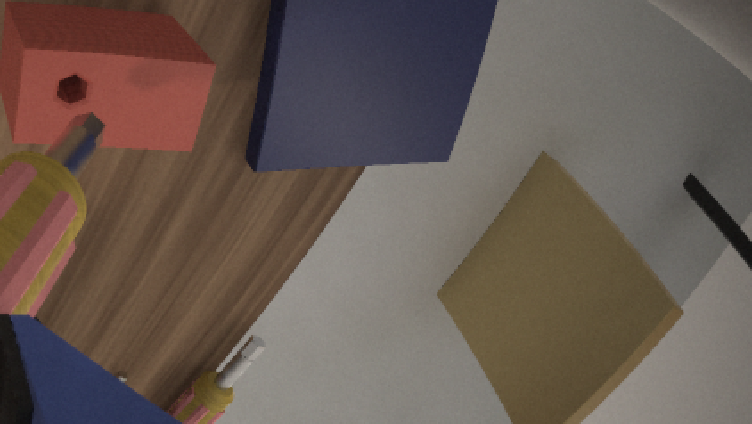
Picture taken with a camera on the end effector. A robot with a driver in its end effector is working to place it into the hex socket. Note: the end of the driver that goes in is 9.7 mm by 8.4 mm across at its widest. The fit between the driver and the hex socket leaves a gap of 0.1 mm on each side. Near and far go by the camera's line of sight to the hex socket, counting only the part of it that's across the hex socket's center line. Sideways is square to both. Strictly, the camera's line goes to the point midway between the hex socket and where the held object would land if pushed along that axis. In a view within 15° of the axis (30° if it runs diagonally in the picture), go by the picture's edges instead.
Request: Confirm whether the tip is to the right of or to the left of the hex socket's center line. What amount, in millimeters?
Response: 0.0 mm

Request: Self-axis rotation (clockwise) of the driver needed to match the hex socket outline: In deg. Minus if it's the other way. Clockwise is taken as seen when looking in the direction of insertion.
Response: +1

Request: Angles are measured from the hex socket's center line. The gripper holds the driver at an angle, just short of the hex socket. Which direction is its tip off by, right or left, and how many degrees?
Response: Right, 26 degrees

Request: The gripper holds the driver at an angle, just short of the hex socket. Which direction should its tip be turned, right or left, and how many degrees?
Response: Left, 26 degrees

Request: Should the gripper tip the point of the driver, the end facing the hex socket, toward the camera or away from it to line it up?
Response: Toward the camera

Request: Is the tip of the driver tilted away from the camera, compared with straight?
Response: Yes
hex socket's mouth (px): (73, 91)
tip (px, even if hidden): (89, 127)
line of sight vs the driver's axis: 30 degrees
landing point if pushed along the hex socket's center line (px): (73, 91)
